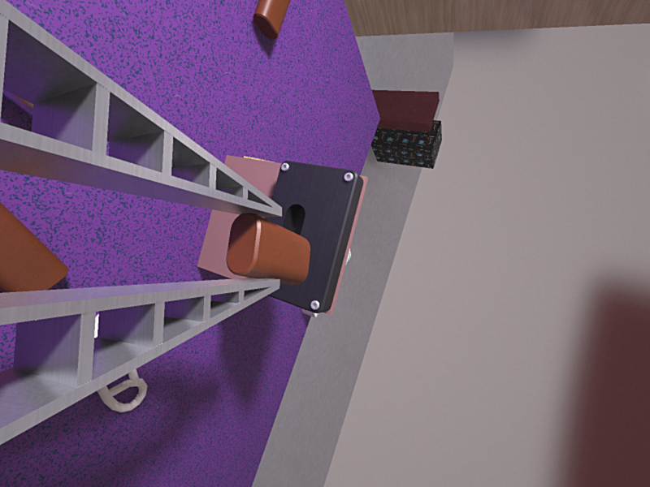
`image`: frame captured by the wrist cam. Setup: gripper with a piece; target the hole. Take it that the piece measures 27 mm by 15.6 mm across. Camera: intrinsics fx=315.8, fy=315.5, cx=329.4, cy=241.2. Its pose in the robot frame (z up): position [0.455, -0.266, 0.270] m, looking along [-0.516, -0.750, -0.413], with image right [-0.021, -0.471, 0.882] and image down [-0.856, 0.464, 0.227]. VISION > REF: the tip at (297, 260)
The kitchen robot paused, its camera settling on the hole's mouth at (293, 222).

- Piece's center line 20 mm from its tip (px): (278, 254)
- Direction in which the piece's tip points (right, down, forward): [0.38, 0.21, 0.90]
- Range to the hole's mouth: 22.5 cm
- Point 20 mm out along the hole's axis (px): (277, 217)
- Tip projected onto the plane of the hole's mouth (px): (326, 264)
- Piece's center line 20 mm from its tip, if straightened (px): (277, 258)
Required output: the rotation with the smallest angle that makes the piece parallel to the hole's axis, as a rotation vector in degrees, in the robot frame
[0, 0, 6]
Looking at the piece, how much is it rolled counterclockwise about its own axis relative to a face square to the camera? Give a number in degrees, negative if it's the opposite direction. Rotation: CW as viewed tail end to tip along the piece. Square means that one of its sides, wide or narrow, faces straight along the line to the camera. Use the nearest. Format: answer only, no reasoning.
14
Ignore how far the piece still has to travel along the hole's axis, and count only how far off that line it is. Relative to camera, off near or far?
Near
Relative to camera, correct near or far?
Far
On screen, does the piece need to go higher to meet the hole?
Yes
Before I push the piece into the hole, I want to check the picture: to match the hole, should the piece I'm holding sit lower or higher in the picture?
higher
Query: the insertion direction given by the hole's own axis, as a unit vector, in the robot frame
[-0.57, -0.82, 0.00]
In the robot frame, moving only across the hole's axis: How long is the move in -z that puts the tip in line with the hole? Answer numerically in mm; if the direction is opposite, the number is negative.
32.7
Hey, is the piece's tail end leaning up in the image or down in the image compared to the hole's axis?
Up
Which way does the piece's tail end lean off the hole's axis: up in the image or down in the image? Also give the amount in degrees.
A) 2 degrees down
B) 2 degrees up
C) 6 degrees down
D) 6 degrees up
D
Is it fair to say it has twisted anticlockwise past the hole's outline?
Yes
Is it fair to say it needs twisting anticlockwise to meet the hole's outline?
No
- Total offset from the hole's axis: 39.2 mm
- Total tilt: 6 degrees
